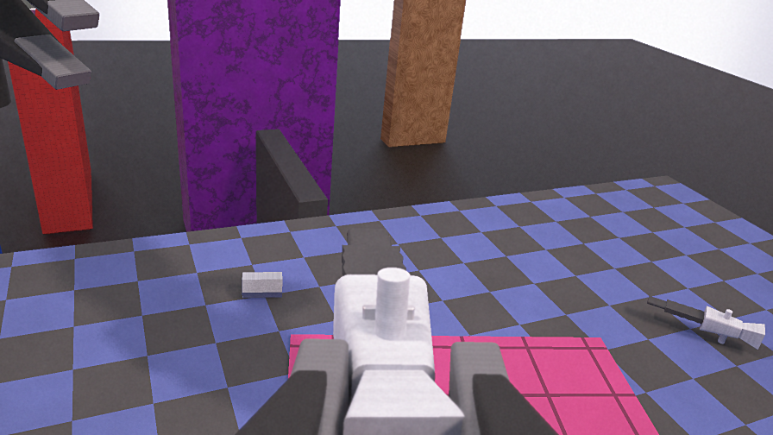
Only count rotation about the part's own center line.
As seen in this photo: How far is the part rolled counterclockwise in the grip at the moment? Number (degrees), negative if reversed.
-2.8
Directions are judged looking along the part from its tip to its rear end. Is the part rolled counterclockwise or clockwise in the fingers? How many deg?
counterclockwise, 2.8°
